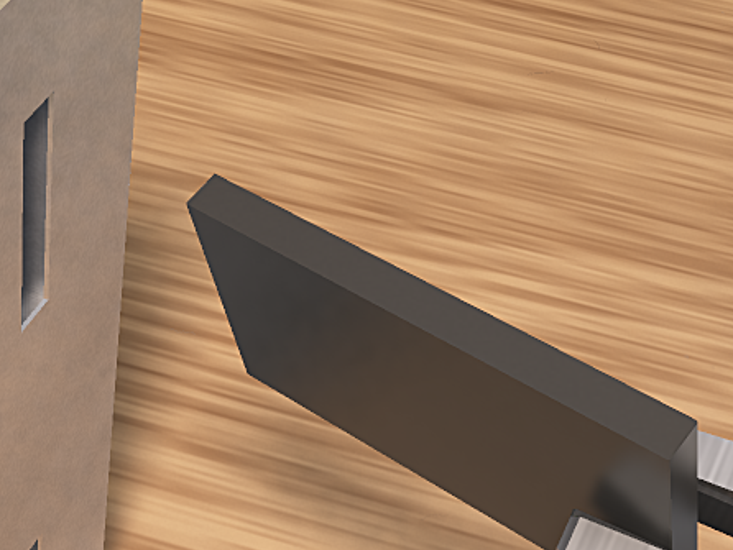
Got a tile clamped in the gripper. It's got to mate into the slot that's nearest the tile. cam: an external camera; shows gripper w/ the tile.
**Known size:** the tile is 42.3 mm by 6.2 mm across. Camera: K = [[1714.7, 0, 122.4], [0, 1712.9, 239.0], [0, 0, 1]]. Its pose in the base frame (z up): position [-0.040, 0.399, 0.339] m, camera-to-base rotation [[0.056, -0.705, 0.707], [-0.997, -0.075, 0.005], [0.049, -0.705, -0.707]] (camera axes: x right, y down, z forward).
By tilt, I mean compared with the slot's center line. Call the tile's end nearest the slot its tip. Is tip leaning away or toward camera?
away

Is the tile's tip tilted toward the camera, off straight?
No.

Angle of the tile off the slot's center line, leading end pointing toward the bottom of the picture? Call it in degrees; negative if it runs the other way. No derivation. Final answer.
-5

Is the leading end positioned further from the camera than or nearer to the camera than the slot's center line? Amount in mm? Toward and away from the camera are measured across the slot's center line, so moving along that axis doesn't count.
0.4 mm further

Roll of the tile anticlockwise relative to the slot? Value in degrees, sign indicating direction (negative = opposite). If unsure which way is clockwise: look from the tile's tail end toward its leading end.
15

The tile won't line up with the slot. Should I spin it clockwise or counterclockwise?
Spin it 15° clockwise.

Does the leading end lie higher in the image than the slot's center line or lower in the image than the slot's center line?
higher

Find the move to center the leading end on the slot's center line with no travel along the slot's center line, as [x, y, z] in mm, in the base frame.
[-2.3, 1.1, -1.7]

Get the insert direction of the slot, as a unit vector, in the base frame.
[0.44, 0.90, 0.00]

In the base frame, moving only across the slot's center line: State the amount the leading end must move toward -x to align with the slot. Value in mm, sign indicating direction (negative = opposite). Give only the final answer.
2.3

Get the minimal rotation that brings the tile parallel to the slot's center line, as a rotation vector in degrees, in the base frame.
[8, -4, 15]
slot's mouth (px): [36, 217]
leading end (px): [231, 279]
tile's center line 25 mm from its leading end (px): [366, 354]
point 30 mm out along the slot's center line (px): [211, 293]
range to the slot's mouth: 26.2 cm
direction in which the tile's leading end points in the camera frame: [-0.72, -0.40, 0.57]
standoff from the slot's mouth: 31.7 mm
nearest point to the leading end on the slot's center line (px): [222, 297]
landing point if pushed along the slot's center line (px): [45, 199]
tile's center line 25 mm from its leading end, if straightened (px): [387, 346]
